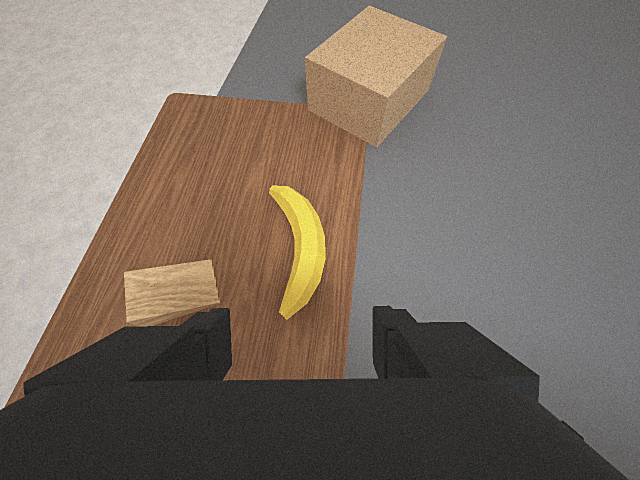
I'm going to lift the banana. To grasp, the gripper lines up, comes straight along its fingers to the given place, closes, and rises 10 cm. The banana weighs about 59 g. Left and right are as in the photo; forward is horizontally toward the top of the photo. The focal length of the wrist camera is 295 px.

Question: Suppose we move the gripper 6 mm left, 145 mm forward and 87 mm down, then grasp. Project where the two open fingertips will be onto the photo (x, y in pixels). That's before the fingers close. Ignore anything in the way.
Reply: (273, 185) and (340, 183)

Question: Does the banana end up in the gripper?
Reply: No.

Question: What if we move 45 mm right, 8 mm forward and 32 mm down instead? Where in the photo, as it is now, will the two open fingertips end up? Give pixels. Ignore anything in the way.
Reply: (332, 329) and (445, 327)

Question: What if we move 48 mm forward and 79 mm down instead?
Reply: (269, 284) and (352, 283)

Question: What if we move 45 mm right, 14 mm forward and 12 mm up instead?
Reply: (333, 298) and (480, 296)
